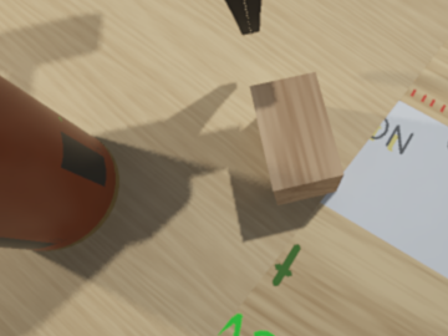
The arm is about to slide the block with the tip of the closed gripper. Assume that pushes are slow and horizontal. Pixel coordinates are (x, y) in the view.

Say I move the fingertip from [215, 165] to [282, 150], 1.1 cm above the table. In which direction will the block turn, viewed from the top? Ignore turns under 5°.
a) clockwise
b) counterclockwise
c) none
c
